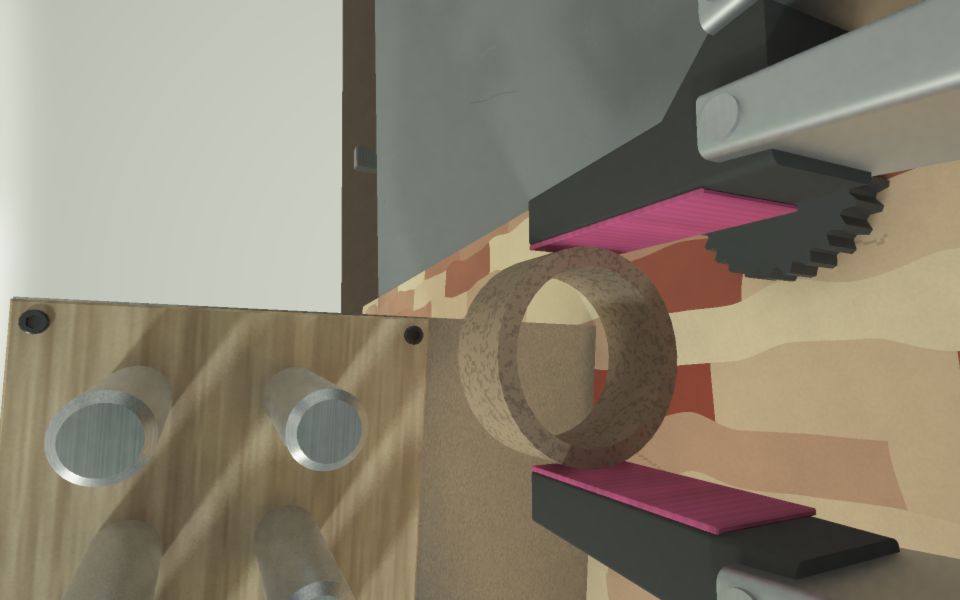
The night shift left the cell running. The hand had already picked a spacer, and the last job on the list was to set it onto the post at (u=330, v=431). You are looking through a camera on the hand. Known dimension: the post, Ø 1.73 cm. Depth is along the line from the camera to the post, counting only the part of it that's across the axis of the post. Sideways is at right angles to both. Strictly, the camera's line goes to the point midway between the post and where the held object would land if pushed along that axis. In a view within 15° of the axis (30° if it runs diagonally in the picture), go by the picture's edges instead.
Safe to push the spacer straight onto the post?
No. Tilt the spacer's tail end 4° toward the bottom of the picture, pivoting on its leading end. Move the spacer 27.6 mm toward the bottom of the picture and 22.6 mm to the near side. Then push it straight on.
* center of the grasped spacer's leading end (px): (545, 355)
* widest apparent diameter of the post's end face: 68 px
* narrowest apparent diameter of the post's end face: 61 px
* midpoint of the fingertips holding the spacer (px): (571, 355)
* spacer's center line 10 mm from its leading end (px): (579, 355)
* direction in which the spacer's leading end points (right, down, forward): [-0.43, 0.09, 0.90]
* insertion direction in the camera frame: [-0.43, 0.02, 0.90]
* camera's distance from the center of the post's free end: 12.2 cm
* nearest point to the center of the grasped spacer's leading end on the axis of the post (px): (372, 472)
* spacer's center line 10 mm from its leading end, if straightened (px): (579, 360)
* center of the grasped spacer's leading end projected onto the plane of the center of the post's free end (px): (468, 345)
